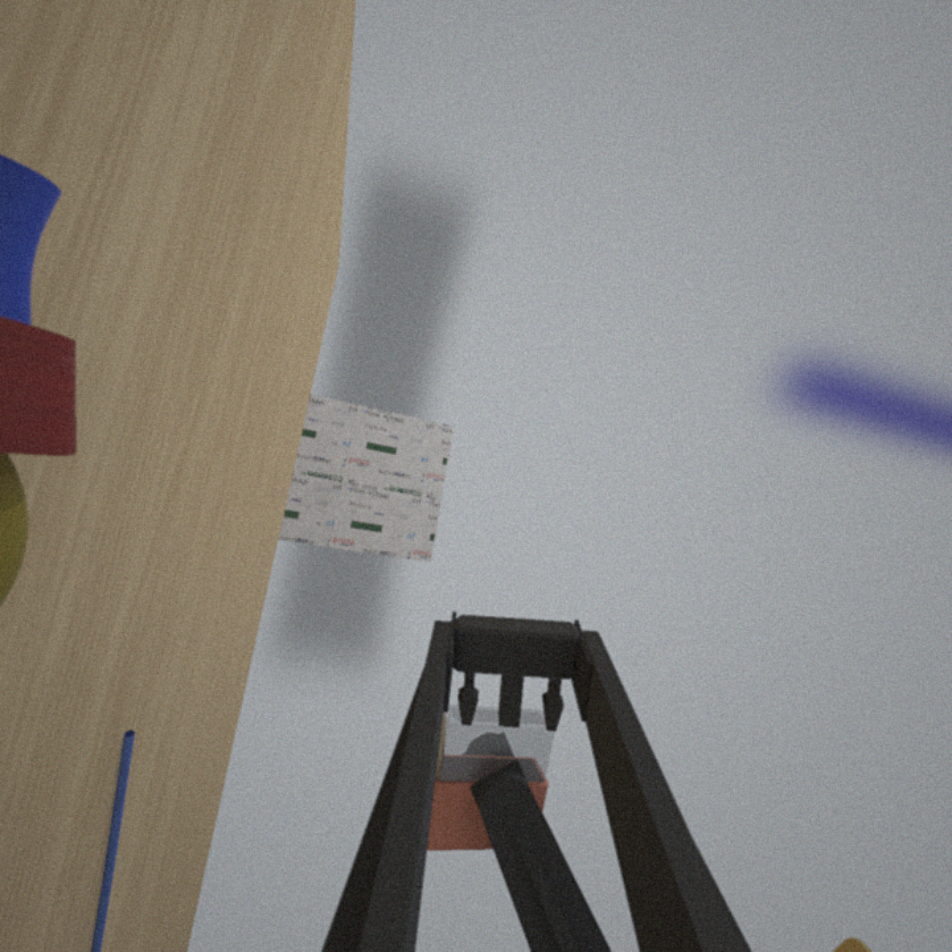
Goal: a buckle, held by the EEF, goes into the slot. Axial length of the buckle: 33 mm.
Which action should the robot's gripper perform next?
Swing the buckle's rear end 6° to the right and 11° further from the camera, pivoting on its leading end. Turn it 14° anticlockwise, as seen from its rear end. Move the buckle 3.4 mm to the left and 17.9 mm further from the camera. Then push it straight in.
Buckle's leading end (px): (508, 720)
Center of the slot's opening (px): (498, 716)
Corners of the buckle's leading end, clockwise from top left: (462, 710), (554, 716), (556, 731), (461, 725)
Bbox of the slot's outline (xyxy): [450, 707, 547, 724]
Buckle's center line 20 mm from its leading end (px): (513, 663)
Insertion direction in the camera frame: [-0.19, 0.98, 0.05]
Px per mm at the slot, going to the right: 2.9
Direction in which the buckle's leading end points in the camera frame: [-0.06, 0.98, 0.21]
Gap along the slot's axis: 8.9 mm
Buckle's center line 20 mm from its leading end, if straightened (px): (521, 658)
